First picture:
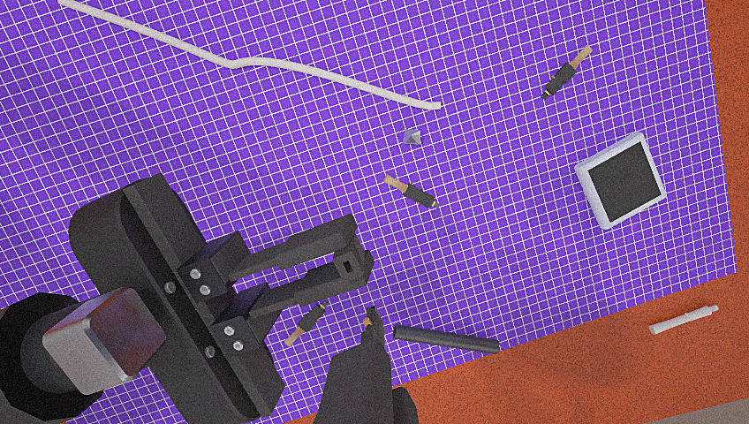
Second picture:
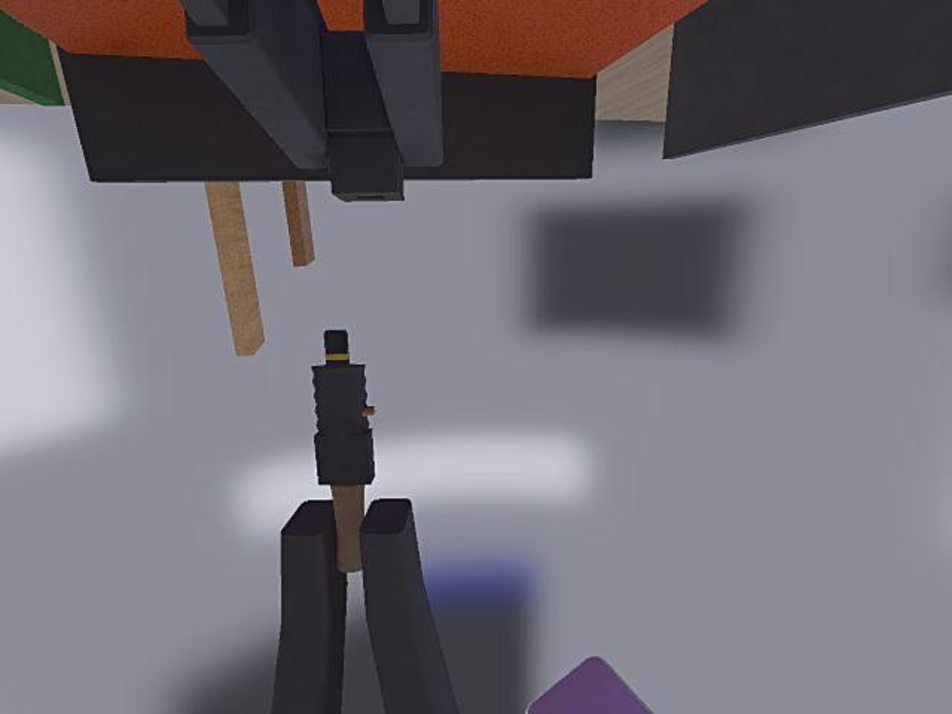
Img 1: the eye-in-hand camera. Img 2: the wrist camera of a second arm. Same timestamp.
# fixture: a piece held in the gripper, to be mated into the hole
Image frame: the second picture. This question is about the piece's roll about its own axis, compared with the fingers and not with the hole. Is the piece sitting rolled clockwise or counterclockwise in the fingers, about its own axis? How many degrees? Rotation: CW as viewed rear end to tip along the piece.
0°
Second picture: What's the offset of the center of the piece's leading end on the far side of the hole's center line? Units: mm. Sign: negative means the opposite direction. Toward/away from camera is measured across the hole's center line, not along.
9
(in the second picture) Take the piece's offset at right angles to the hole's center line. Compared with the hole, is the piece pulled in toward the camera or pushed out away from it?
Pushed out
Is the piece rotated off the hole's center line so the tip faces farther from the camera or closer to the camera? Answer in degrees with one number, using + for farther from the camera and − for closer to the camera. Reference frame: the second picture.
0
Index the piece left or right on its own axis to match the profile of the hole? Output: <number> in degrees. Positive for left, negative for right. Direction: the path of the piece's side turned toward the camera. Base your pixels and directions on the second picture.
-2
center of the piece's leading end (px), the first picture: (375, 310)
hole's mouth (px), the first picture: (348, 266)
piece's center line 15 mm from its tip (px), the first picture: (375, 333)
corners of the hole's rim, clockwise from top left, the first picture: (342, 262), (348, 260), (353, 271), (347, 273)
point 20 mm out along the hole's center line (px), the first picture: (344, 290)
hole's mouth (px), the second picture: (369, 197)
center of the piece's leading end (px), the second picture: (335, 329)
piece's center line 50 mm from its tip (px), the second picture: (353, 558)
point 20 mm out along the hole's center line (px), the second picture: (376, 314)
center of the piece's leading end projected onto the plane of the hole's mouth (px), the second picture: (325, 205)
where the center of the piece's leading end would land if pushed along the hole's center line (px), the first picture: (375, 280)
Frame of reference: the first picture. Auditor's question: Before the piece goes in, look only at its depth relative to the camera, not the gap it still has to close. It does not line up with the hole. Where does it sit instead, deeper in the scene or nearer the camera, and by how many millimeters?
Deeper in the scene, 5 mm
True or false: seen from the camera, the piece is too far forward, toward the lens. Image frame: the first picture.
False
